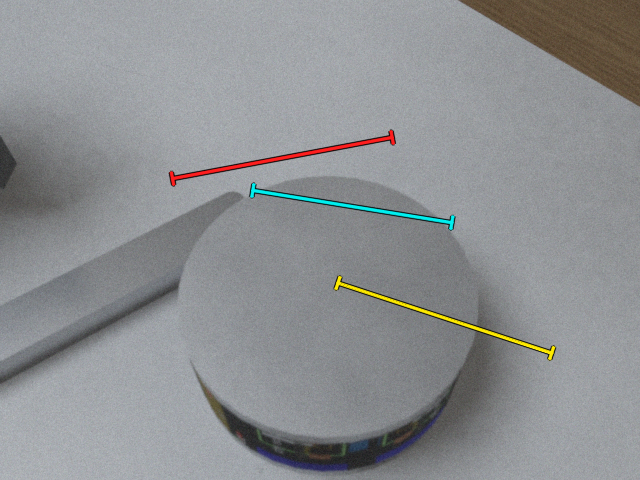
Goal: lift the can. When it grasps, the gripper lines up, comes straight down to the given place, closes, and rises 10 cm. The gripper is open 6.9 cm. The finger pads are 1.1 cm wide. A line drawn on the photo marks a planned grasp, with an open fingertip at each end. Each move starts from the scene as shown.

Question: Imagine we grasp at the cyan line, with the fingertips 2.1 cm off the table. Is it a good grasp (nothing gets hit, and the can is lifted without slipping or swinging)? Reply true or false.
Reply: false

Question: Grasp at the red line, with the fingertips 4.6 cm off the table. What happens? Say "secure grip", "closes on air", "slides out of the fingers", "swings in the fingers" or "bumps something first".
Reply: closes on air
